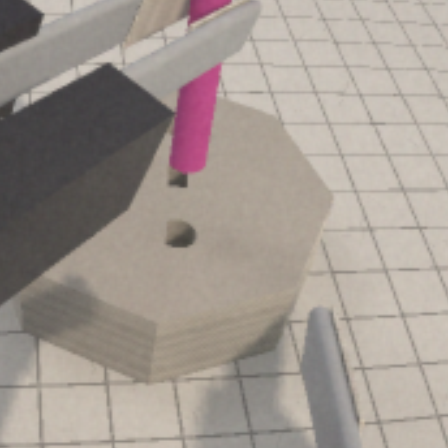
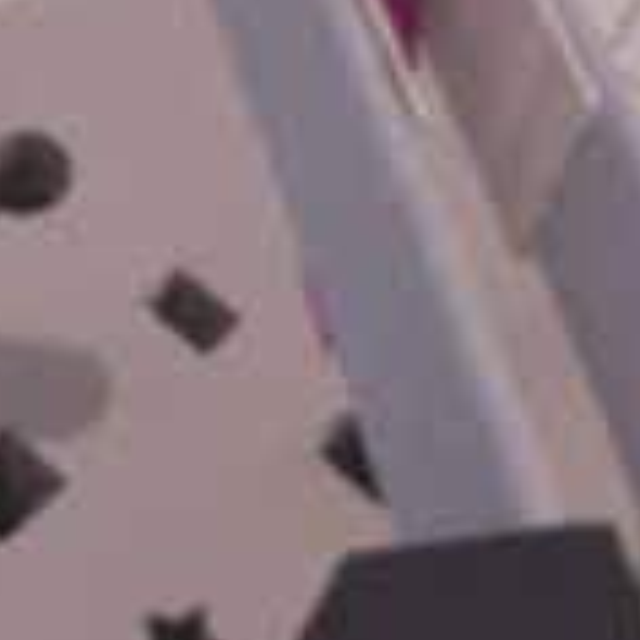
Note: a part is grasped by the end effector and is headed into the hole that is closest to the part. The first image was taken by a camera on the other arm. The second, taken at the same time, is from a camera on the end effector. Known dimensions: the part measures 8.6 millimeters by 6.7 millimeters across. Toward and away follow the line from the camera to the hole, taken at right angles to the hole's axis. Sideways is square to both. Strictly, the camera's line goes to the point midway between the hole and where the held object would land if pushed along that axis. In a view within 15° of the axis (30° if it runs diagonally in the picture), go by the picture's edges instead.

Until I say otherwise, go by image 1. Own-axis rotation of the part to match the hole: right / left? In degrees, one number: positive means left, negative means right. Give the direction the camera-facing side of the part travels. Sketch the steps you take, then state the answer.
Across its leading end, its midline runs from (175, 157) to (197, 168)
Matched to the hole, that would run from (173, 161) to (199, 164)
So it's rolled about 35° left
Answer: -35
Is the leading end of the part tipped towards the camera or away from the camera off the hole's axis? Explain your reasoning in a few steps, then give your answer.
If it were straight, the part would be seen about 49° from end-on
It's seen about 56° from end-on
Its top leans 56 - 49 = 7° away from the camera, so its leading end points towards the camera
Answer: Towards
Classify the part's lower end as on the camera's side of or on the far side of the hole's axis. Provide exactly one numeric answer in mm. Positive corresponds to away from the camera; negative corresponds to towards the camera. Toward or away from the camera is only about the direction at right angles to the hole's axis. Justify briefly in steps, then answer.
Image 1: leading end at (186, 163), hole at (177, 233)
Image 2: leading end at (343, 309), hole at (370, 458)
Let g be the gap along the axis, d the offset away from image 1's camera, and s the offset to the right in image 1
s ≈ -0.4 mm
In image 1 it looks 15.9 mm out along the axis: 0.7 g + 0.72 d = 15.9
In image 2 it looks -4.9 mm across the axis (right is positive): -0.84 d + 0.54 s = -4.9
Solving: g = 17.0 mm, d = 5.6 mm
Answer: +5.6
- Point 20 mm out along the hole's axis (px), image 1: (187, 170)
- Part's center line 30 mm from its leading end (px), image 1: (203, 44)
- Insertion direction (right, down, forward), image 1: [-0.08, 0.69, 0.72]
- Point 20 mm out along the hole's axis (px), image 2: (404, 336)
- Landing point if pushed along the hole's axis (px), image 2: (319, 414)
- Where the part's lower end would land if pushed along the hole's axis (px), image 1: (178, 216)
